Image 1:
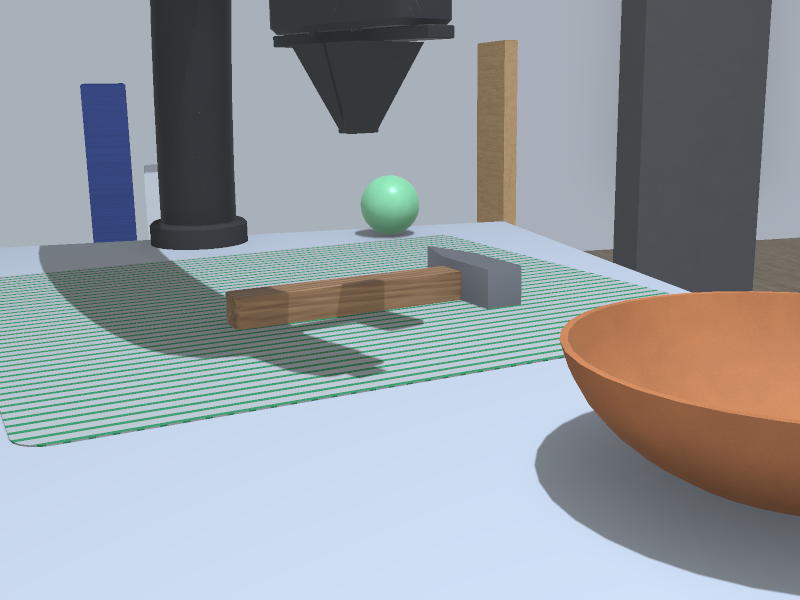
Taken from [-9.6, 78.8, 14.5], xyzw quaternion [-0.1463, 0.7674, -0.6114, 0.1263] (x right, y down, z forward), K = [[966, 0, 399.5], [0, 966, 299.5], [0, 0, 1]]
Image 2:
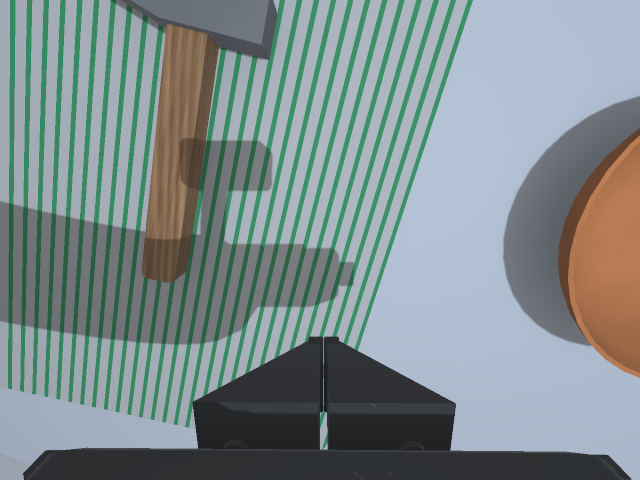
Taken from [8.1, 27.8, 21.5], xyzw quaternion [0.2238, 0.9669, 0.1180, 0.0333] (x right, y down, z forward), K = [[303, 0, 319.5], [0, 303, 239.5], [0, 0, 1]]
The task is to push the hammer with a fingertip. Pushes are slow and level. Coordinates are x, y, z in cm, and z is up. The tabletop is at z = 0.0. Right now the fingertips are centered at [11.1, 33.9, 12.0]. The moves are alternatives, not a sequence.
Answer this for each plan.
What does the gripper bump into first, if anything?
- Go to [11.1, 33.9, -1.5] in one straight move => The table
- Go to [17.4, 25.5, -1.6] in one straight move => The hammer
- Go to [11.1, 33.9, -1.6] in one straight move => The table
